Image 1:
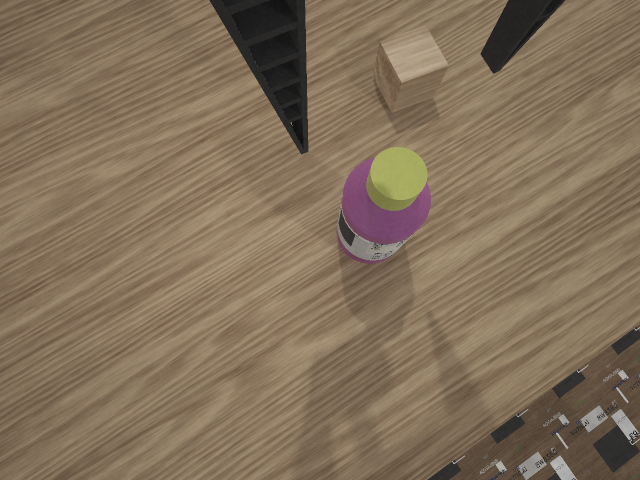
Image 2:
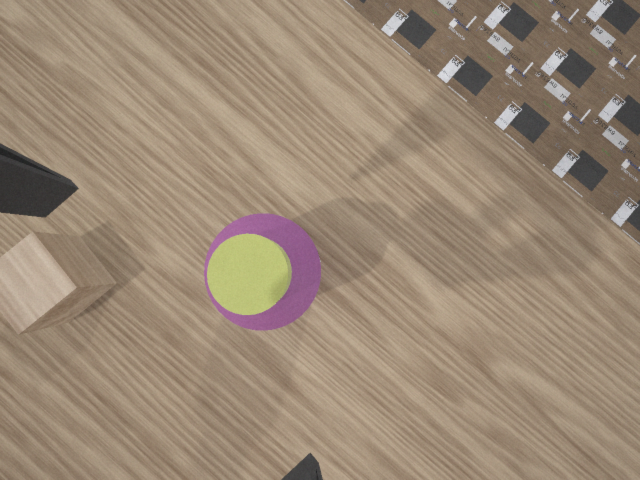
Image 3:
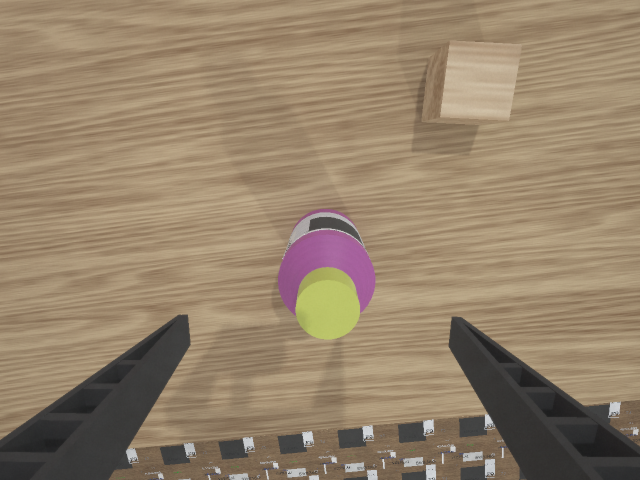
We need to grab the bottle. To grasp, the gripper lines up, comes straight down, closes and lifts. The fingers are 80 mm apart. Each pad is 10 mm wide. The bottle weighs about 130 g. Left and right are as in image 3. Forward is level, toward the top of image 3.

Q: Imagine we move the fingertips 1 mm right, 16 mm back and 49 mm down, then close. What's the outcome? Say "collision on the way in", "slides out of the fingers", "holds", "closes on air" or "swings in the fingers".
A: holds

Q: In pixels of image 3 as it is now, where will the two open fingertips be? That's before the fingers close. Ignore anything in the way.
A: [233, 308] and [410, 309]
